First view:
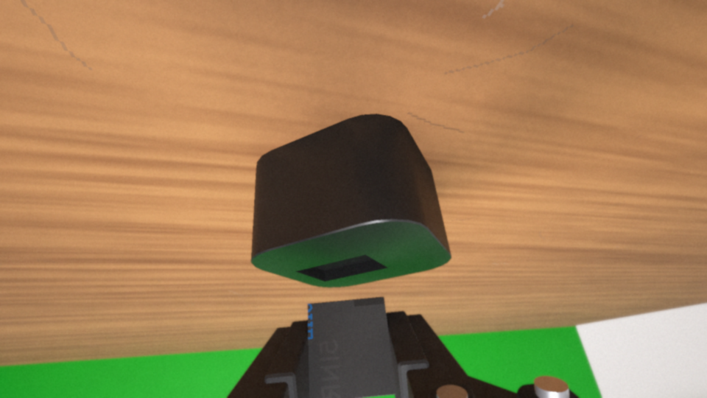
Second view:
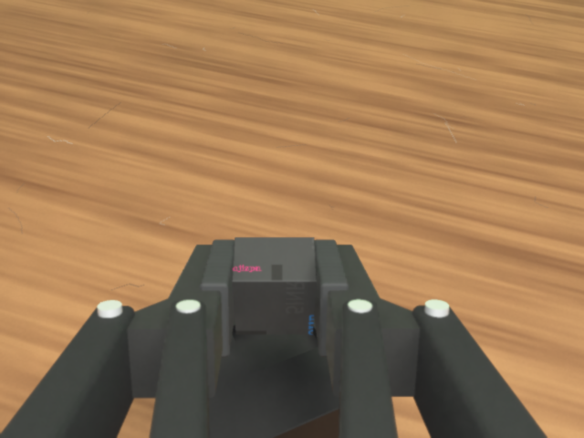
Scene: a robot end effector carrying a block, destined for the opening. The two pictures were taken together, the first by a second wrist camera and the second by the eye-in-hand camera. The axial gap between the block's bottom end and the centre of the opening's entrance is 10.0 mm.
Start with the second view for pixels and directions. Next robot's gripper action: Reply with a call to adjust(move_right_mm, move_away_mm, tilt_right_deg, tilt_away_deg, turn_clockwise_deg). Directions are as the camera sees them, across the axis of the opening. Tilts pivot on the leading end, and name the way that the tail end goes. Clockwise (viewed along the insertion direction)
adjust(0.5, -0.7, 0, 0, -24)
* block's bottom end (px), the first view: (347, 304)
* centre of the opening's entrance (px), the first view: (343, 269)
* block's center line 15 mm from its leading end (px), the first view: (351, 364)
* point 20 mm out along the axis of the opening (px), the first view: (348, 343)
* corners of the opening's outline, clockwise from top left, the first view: (295, 271), (365, 254), (388, 267), (324, 281)
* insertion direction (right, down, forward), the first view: [-0.09, -0.88, 0.46]
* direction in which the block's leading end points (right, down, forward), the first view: [-0.08, -0.88, 0.46]
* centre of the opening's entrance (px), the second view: (276, 335)
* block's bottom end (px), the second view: (274, 312)
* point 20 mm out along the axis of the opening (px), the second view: (276, 291)
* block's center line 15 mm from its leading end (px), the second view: (274, 277)
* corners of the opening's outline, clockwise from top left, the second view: (228, 327), (298, 301), (324, 344), (250, 373)
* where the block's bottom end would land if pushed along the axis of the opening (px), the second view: (274, 333)
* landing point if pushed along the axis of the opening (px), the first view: (344, 270)
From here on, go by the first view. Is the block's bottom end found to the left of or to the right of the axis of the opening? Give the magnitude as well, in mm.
0.5 mm right
